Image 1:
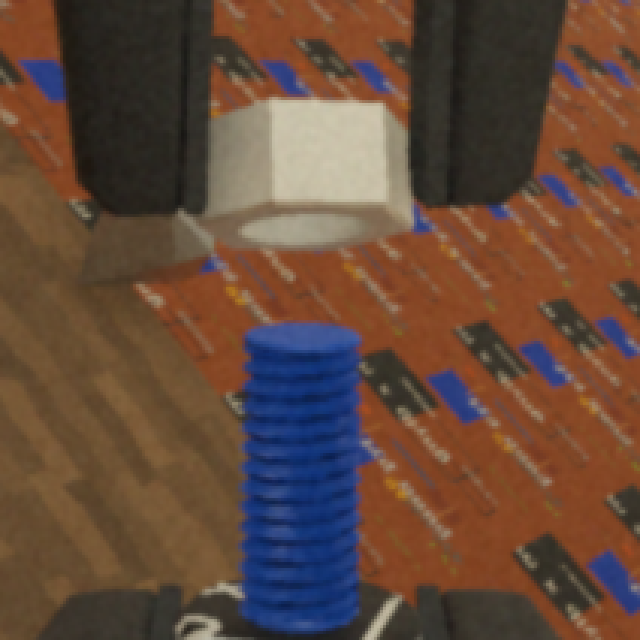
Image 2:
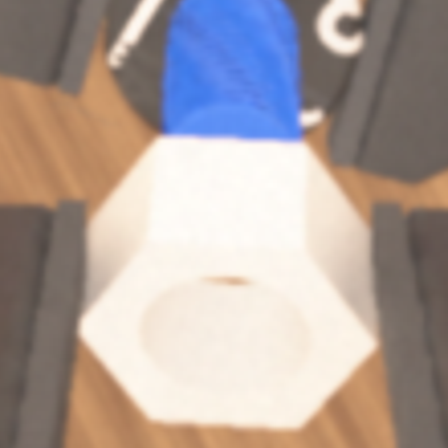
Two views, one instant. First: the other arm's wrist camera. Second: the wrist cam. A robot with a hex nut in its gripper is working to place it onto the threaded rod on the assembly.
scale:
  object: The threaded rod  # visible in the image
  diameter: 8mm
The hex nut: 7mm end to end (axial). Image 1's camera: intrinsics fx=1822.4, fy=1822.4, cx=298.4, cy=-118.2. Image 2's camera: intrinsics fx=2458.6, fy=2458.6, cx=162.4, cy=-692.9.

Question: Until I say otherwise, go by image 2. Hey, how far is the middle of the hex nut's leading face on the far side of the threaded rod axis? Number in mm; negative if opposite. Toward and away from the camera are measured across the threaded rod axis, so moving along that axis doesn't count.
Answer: -0.4
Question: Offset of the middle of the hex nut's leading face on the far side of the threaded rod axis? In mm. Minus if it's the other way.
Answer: -0.4
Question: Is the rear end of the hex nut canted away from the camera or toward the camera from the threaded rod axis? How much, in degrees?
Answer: Away, 21°
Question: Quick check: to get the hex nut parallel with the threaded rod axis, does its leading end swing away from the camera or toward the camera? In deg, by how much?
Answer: Away, 21°
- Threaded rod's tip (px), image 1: [302, 334]
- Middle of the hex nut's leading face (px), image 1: [305, 229]
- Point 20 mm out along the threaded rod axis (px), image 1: [305, 26]
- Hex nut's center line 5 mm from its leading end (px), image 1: [302, 154]
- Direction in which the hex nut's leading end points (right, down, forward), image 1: [0.04, 0.92, -0.40]
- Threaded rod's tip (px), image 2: [232, 172]
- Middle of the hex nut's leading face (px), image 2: [232, 226]
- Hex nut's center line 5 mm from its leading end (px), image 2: [227, 306]
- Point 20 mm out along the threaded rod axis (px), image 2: [233, 373]
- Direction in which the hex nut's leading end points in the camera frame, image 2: [0.07, -0.47, 0.88]
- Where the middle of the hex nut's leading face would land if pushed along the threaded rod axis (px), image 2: [231, 165]
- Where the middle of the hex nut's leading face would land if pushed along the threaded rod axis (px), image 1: [304, 335]
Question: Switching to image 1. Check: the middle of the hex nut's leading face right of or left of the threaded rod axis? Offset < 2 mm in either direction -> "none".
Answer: none
